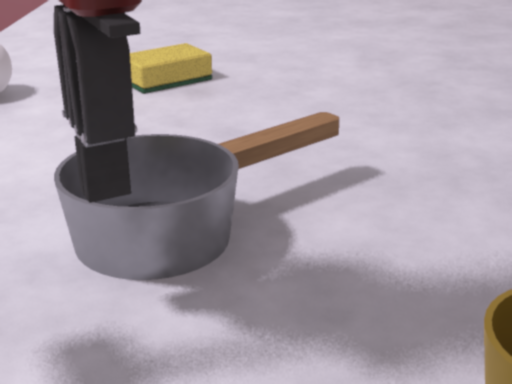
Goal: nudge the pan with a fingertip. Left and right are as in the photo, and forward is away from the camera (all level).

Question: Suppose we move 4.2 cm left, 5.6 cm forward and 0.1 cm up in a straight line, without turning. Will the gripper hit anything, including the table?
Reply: No
